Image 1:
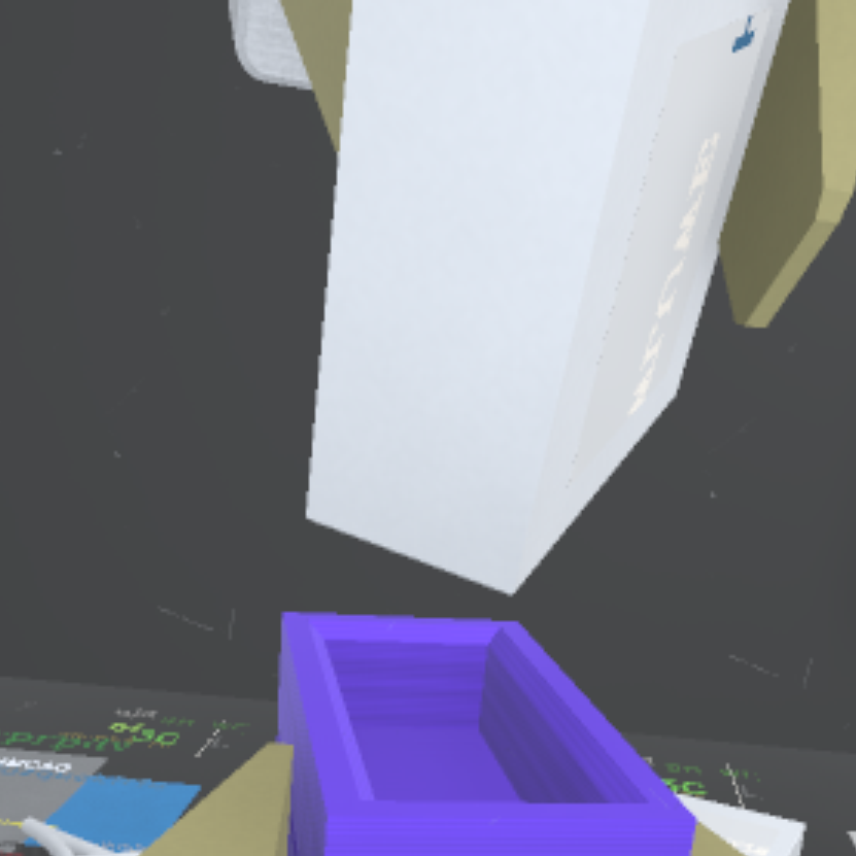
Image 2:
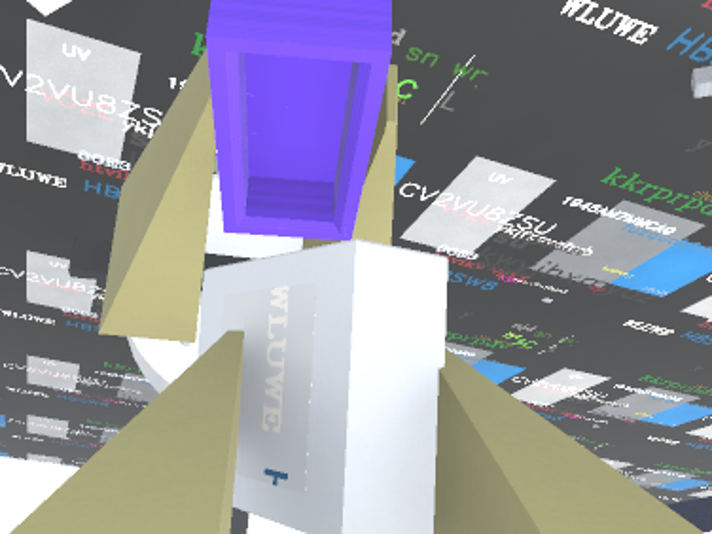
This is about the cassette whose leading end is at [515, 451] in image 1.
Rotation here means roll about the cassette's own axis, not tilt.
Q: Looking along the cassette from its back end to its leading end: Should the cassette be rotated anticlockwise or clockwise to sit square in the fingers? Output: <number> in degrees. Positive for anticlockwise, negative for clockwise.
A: 31
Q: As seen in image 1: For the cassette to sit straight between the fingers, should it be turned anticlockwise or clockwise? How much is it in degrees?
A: anticlockwise, 31 deg
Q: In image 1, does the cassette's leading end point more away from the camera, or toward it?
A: away
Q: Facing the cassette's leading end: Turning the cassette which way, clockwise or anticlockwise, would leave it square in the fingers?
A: clockwise
